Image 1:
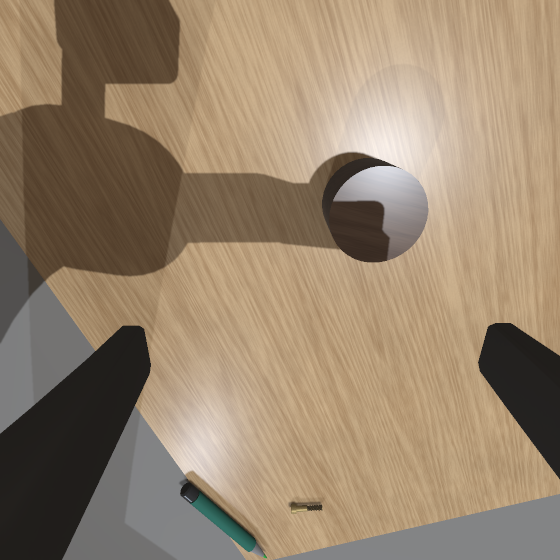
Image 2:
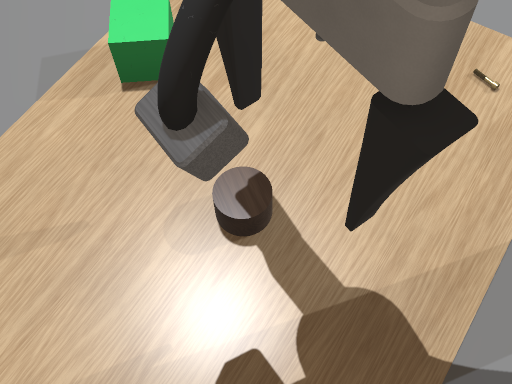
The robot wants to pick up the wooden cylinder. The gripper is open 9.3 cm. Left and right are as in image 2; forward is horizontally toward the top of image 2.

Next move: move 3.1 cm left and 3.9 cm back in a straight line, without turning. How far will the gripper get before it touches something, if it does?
All the way
